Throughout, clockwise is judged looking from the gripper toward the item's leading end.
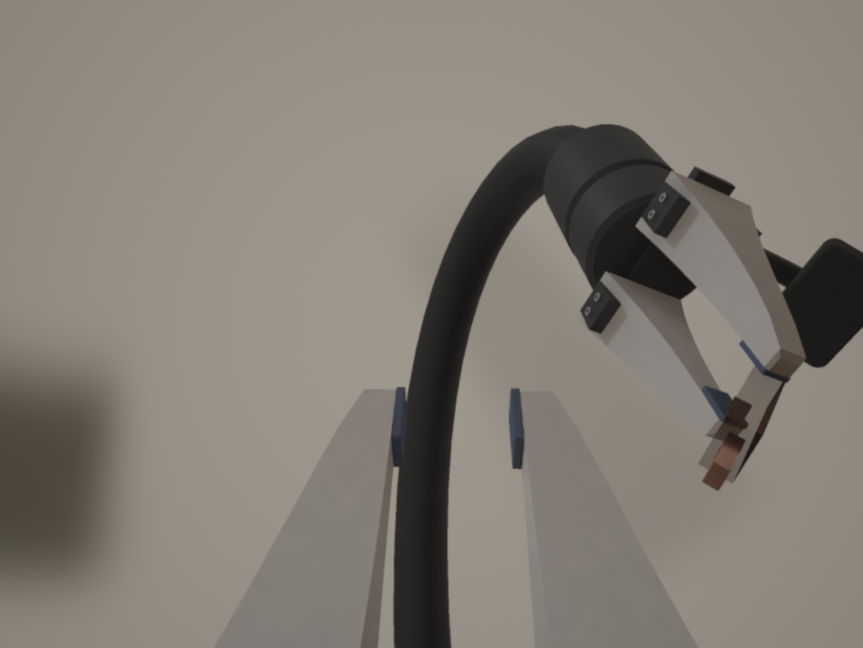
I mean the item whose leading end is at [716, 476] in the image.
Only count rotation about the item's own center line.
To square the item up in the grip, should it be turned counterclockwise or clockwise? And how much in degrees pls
counterclockwise, 9 deg
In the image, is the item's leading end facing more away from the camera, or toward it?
toward
